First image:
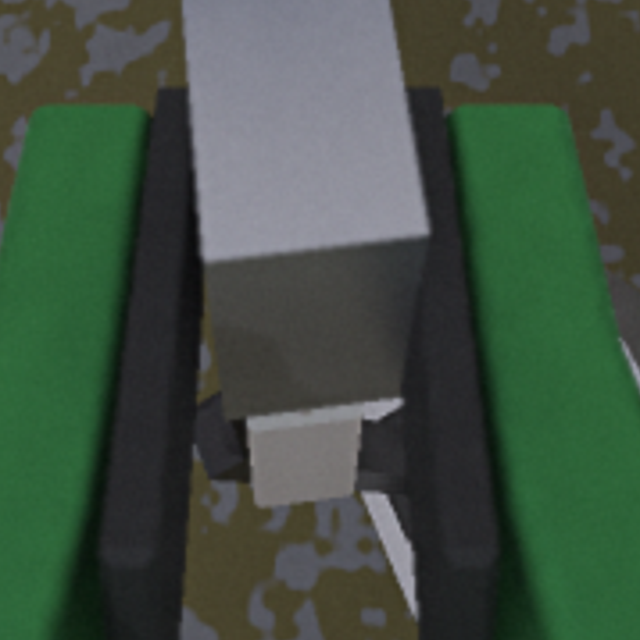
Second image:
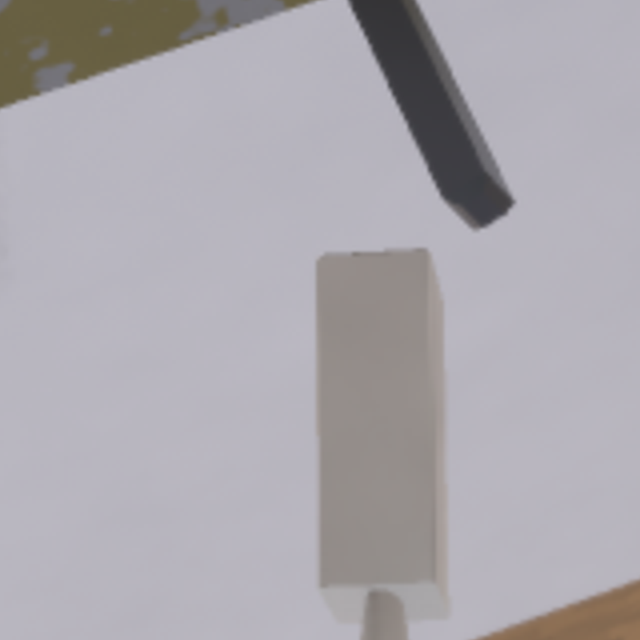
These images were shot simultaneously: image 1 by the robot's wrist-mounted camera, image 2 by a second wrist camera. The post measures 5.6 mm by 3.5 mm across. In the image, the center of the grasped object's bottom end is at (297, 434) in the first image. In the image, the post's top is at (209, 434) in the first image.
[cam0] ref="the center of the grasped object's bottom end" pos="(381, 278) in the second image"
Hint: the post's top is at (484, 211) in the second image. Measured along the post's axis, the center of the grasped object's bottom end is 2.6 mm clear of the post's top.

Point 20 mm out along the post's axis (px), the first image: (97, 419)
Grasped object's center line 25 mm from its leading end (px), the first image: (297, 337)
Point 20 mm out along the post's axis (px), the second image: (599, 450)
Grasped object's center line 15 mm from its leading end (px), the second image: (383, 491)
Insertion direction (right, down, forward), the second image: [-0.36, -0.87, 0.35]
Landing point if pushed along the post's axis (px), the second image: (367, 248)
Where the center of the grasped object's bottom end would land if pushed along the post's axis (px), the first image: (309, 435)

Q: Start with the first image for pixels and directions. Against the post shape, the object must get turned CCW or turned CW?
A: CCW

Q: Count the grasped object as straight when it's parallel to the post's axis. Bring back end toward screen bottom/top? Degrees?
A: Toward screen bottom, 13°

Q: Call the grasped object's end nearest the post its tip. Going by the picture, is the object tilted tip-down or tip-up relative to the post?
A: tip-down

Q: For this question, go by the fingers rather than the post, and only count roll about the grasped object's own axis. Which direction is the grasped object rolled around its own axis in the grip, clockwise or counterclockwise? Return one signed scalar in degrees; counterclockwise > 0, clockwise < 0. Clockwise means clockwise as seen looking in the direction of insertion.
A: 7

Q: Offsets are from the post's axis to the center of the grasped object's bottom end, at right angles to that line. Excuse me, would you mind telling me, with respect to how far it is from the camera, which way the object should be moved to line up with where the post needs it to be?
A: Farther from the camera

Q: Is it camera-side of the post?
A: Yes.

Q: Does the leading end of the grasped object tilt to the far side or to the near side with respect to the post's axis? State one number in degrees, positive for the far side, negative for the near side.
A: 19

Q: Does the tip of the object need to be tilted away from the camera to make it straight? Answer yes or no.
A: no

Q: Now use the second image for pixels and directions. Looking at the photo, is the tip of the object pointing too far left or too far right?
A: It's pointing too far right.

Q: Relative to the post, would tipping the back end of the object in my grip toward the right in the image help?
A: Yes
